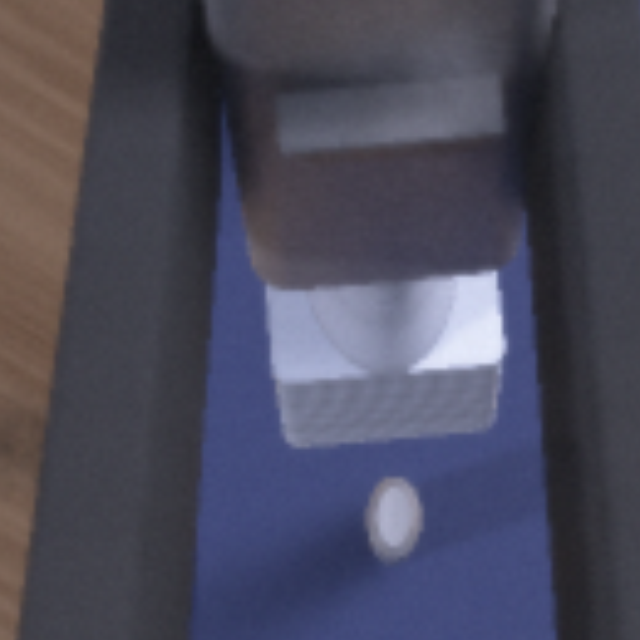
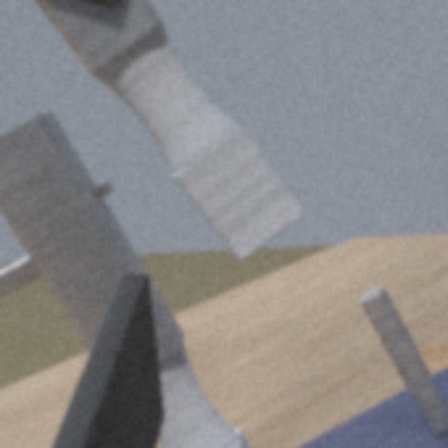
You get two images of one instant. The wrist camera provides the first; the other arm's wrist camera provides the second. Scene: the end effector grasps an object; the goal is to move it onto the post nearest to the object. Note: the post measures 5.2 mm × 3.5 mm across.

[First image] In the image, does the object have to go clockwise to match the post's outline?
Yes.
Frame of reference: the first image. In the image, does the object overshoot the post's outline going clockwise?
No.
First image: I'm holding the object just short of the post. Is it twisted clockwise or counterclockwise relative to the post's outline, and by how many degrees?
Counterclockwise, 5 degrees.
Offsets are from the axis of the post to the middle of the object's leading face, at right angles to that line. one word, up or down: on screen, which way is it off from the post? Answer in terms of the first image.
up
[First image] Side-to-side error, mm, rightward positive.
-0.9 mm
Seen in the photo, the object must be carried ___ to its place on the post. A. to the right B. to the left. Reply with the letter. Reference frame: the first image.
A
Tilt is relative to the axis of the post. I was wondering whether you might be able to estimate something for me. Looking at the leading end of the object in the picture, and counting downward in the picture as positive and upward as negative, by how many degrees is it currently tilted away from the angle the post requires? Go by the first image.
+8°
